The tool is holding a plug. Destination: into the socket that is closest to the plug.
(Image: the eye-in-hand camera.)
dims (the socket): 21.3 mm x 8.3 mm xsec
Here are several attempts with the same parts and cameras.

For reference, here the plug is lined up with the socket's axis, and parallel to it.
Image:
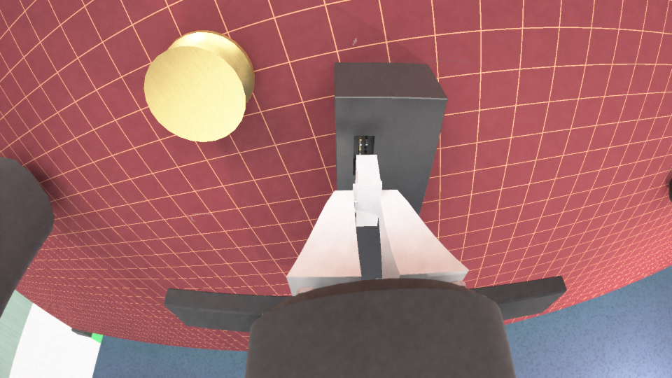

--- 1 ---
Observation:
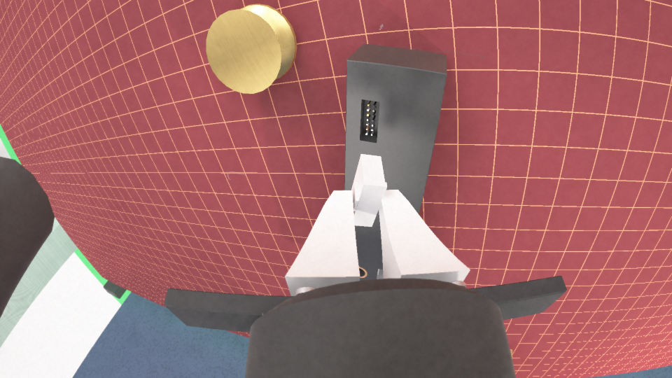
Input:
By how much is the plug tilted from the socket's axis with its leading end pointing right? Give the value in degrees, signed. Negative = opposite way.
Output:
-18.6
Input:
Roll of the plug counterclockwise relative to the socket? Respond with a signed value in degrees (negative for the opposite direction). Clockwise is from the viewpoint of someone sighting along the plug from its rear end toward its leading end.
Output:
-9.6
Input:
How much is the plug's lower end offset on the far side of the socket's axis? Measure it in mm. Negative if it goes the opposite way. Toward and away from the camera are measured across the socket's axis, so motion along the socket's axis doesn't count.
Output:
+5.1
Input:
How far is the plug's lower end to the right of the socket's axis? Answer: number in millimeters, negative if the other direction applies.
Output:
+7.2
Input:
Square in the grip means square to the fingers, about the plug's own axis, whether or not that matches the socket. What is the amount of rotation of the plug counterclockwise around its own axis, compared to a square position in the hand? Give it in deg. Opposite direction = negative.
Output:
-9.6
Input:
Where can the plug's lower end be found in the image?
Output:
[365, 174]
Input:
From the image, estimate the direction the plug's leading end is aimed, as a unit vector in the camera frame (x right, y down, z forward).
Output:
[-0.01, -0.71, 0.70]

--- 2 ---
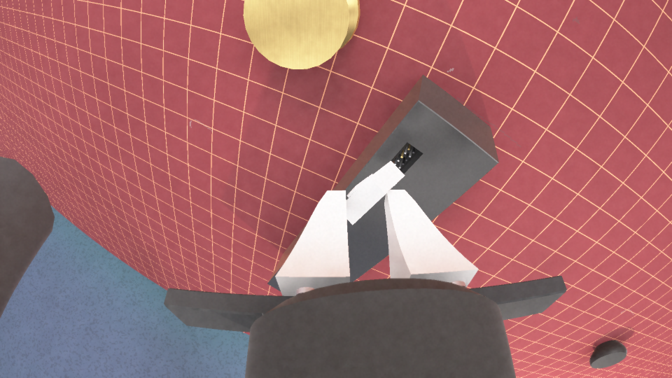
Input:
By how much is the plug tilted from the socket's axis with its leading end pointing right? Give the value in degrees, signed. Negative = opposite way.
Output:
+20.0
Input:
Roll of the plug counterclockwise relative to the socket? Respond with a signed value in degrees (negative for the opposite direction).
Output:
-1.5
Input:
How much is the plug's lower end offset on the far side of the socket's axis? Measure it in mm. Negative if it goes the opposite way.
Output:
+0.8
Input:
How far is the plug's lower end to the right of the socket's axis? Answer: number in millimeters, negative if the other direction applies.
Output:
-4.8
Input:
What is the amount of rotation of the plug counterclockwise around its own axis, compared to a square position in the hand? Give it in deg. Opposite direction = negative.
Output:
-35.4
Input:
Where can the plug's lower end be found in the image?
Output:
[383, 183]
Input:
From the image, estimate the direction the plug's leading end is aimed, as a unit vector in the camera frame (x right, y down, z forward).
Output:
[0.58, -0.41, 0.70]

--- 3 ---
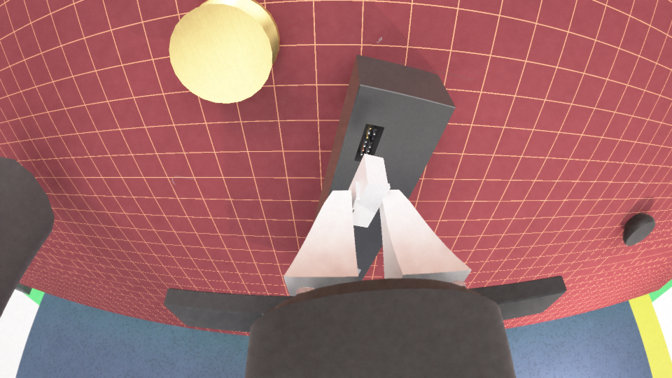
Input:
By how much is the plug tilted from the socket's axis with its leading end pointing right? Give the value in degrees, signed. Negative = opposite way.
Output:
-1.3
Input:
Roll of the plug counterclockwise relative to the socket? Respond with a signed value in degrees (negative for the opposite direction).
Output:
-4.5
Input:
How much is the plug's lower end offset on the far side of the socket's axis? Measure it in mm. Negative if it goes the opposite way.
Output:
-2.7
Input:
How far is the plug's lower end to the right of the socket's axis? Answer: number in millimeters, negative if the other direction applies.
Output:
-2.8
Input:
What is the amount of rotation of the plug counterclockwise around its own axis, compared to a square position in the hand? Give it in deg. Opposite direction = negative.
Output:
-17.1
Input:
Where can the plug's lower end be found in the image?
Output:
[364, 175]
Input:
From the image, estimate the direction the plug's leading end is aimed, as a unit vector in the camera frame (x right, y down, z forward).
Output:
[-0.01, -0.69, 0.72]
